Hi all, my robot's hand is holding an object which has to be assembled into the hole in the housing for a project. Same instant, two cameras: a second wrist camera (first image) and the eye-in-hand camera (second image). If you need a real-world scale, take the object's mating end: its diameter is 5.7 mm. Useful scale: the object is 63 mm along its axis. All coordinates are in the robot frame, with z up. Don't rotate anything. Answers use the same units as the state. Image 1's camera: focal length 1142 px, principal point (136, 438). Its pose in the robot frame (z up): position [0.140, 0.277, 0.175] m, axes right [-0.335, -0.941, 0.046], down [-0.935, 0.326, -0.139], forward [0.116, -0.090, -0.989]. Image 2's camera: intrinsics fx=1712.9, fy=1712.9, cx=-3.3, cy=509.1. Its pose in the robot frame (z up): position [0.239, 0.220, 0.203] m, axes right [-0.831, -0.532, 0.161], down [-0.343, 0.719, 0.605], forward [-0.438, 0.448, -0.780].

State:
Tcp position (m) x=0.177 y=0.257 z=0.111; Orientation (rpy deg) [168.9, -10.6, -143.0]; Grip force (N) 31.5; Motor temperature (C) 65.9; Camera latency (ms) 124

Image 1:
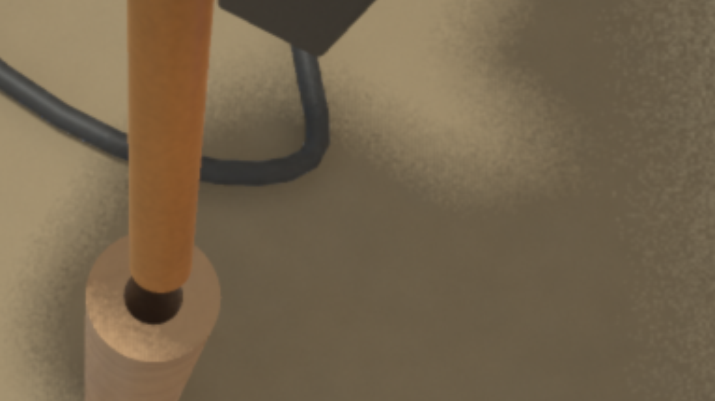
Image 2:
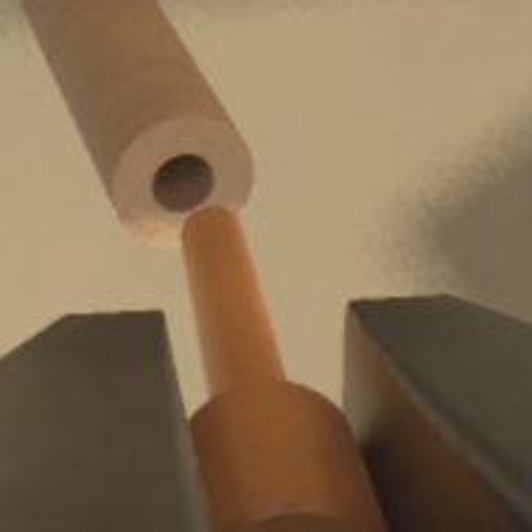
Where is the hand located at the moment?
x=0.177 y=0.257 z=0.111
